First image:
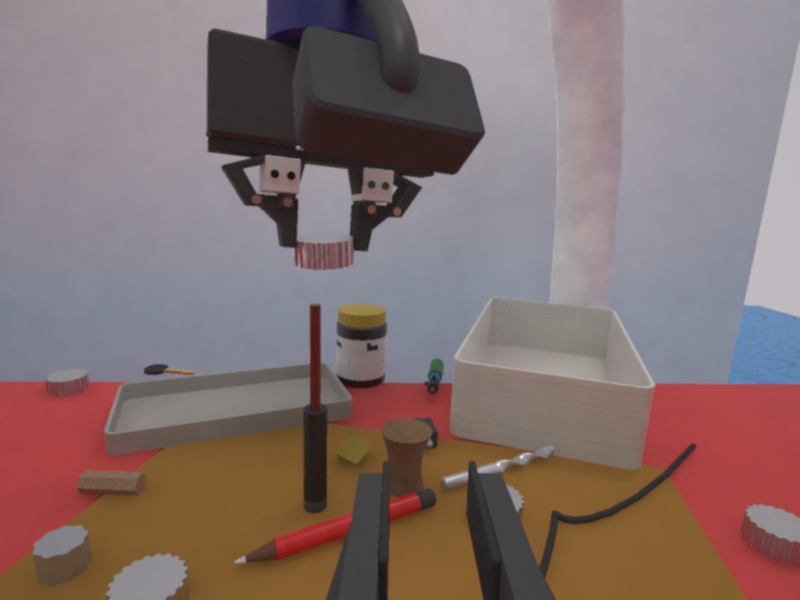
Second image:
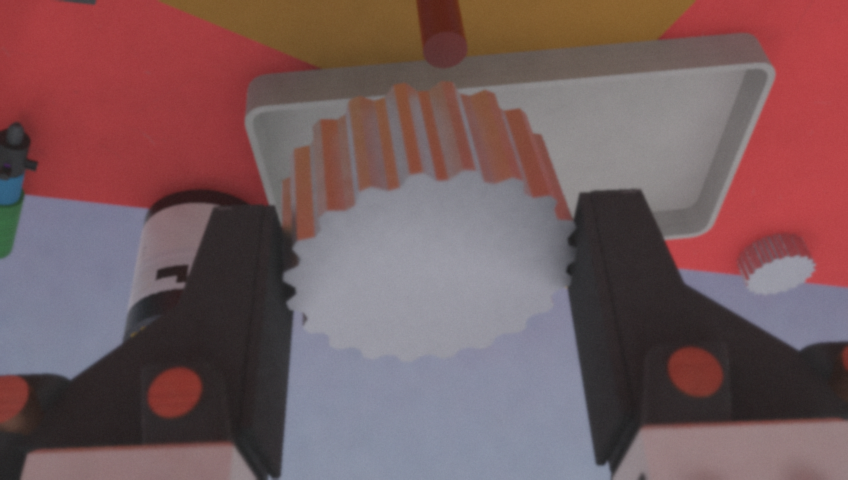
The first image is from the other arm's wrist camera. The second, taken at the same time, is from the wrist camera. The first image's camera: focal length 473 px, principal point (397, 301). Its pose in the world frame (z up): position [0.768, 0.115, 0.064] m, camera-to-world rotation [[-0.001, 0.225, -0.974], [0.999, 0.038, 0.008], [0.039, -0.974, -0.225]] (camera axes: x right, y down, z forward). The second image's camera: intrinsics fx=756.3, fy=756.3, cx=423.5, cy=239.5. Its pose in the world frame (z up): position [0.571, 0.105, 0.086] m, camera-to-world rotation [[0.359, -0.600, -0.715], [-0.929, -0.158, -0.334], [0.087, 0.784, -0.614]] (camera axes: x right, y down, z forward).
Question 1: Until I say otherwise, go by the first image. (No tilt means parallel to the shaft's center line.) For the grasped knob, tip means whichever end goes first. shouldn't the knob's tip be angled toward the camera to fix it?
yes

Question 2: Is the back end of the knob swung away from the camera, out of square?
No

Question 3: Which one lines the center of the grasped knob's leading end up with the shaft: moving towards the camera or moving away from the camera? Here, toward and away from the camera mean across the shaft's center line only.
towards

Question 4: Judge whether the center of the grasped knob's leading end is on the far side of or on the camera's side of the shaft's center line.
far side

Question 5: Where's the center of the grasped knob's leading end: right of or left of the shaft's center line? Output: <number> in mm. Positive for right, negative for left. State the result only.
+5
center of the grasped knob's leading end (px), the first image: (324, 263)
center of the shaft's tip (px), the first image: (315, 304)
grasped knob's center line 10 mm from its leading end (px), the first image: (323, 245)
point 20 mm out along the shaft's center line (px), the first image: (315, 269)
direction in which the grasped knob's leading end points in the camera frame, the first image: [-0.01, 0.96, 0.29]
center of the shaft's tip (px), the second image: (445, 50)
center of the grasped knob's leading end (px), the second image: (417, 191)
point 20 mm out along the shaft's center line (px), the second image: (462, 153)
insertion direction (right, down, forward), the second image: [-0.09, -0.78, 0.61]
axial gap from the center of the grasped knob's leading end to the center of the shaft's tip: 23 mm
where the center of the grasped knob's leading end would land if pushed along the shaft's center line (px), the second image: (404, 71)
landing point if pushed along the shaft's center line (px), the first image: (324, 302)

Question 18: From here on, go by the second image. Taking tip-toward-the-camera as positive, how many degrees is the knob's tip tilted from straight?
-3 degrees

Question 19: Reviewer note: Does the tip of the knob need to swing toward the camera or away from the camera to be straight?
The tip needs to swing 3° toward the camera.
